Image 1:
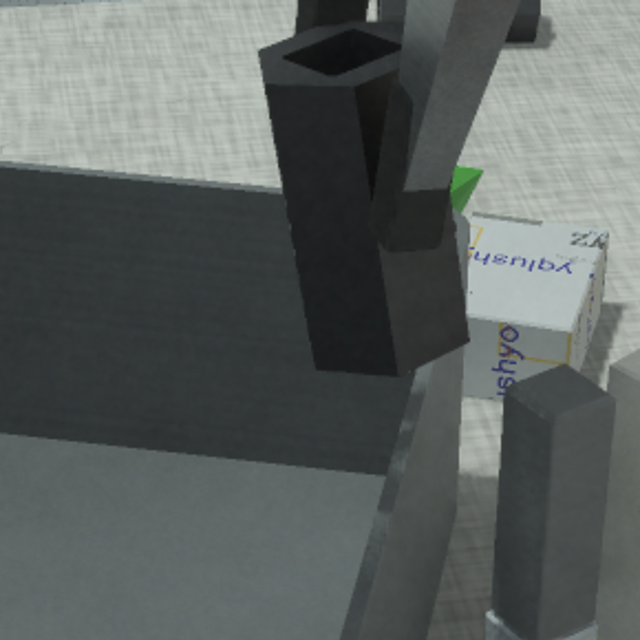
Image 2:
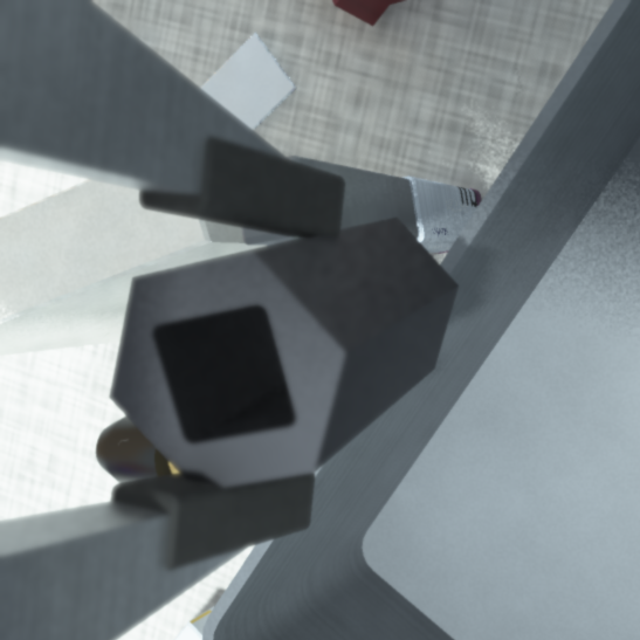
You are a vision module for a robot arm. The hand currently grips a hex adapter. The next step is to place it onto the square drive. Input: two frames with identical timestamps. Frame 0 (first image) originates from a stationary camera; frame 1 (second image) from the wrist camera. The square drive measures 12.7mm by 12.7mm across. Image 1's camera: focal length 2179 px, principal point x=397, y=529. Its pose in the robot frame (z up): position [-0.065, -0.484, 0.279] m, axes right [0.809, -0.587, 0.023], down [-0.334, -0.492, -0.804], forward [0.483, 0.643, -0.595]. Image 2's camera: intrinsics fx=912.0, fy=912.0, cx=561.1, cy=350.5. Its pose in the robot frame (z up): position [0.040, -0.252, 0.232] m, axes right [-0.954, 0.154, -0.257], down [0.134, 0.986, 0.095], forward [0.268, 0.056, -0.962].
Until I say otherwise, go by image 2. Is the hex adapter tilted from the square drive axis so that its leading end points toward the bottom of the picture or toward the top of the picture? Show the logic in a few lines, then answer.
Leading end at x=374, y=302
30 mm back along its center line: x=289, y=344
If it were straight, that would be at x=261, y=313
The difference has a component of 29.7 px toward the bottom of the picture
At about 8.33 px/mm, that's 29.7 / 8.33 = 3.6 mm
Its back end leans asin(3.6 / 30) = 7° that way, so its leading end points toward the top of the picture
Final answer: Up
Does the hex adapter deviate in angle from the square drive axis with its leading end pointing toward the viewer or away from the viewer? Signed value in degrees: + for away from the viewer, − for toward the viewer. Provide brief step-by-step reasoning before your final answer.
Leading end at x=374, y=302
30 mm back along its center line: x=289, y=344
If it were straight, that would be at x=261, y=313
The difference has a component of 26.2 px toward the viewer
At about 7.41 px/mm, that's 26.2 / 7.41 = 3.5 mm
Its back end leans asin(3.5 / 30) = 7° that way, so its leading end points away from the viewer
Final answer: 7
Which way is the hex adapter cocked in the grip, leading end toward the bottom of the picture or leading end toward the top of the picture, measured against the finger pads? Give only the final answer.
Up
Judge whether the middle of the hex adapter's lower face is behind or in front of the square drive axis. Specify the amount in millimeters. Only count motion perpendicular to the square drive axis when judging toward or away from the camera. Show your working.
Image 2: leading end at x=374, y=302, square drive at x=267, y=200
Image 1: leading end at x=387, y=336, square drive at x=560, y=388
Let g be the gap along the axis, d the offset away from image 2's camera, and s the offset downward in image 2
s ≈ 15.5 mm
In image 2 it looks -16.4 mm out along the axis: 0.54 g + 0.84 d - 0.08 s = -16.4
In image 1 it looks 5.9 mm out along the axis: 0.84 g + 0.28 d + 0.46 s = 5.9
Solving: g = 5.8 mm, d = -21.8 mm
Final answer: In front, 21.8 mm
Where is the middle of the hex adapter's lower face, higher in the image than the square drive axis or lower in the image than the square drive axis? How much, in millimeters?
Lower, 15.5 mm
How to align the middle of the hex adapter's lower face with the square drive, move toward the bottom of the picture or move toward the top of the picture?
Up
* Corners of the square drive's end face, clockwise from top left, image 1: x=511, y=383, x=565, y=362, x=610, y=394, x=555, y=415
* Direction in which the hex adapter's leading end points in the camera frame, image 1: [0.13, 0.83, 0.54]
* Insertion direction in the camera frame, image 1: [-0.02, 0.80, 0.59]
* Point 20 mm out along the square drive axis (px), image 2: x=186, y=191
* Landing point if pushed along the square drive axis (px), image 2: x=391, y=300
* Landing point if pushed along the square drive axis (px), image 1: x=386, y=369
